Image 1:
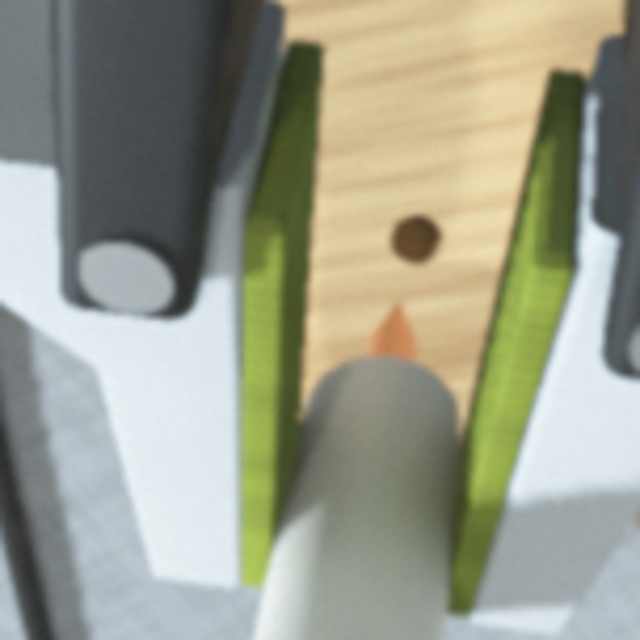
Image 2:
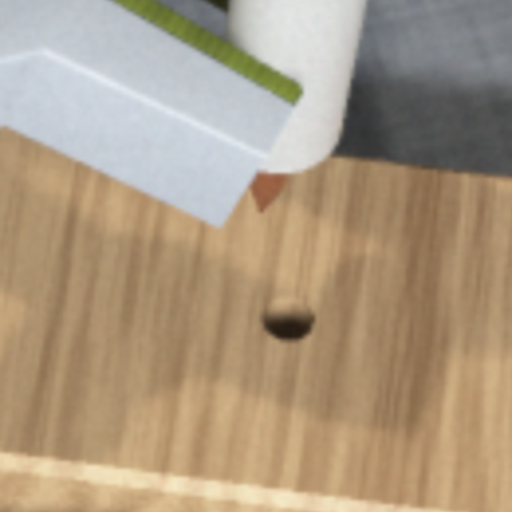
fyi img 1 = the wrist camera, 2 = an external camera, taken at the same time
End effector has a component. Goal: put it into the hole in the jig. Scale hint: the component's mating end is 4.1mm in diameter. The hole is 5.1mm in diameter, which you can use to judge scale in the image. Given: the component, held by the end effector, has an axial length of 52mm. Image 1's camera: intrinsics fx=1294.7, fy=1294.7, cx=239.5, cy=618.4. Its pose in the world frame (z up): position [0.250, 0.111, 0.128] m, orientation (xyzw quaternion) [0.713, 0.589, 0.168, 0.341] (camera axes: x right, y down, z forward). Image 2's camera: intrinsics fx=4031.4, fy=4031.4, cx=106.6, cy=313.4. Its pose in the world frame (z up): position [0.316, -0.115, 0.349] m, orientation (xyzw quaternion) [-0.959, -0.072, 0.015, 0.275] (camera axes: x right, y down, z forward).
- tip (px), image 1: (398, 304)
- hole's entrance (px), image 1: (416, 240)
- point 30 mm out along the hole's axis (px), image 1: (391, 422)
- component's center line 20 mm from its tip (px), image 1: (376, 458)
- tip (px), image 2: (261, 209)
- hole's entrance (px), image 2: (288, 318)
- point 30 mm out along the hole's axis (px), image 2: (304, 146)
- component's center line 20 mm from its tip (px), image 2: (281, 92)
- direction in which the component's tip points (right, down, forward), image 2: [-0.06, 0.51, 0.86]
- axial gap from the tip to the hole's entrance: 18.2 mm
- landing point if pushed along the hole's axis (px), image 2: (253, 311)
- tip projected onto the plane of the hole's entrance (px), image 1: (413, 205)
